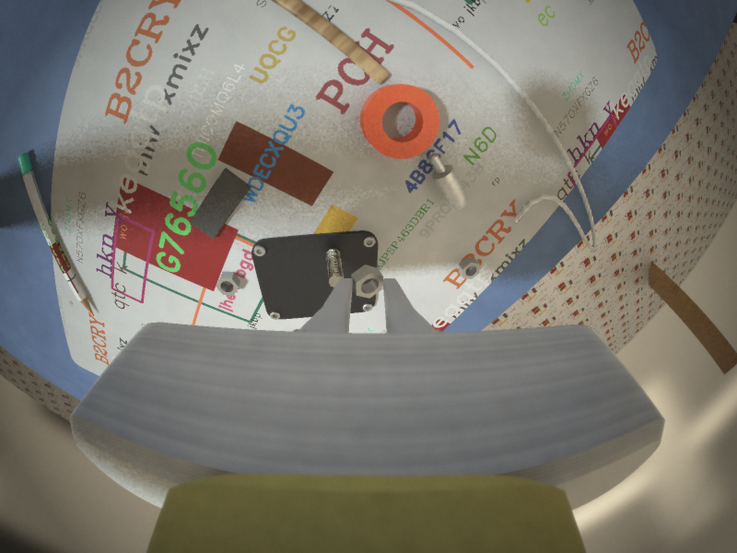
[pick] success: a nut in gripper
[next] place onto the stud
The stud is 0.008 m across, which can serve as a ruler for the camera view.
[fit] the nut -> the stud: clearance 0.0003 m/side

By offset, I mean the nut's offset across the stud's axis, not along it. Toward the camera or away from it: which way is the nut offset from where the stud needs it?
Toward
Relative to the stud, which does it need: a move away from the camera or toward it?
away
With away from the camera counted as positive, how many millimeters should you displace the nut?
6.3 mm
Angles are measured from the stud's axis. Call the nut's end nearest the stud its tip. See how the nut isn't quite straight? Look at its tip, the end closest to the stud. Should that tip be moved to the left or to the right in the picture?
Right
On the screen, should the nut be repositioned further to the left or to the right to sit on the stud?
It should be repositioned further to the left.
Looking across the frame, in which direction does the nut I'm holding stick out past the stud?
To the right.
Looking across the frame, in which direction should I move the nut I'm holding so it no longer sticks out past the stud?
To the left.
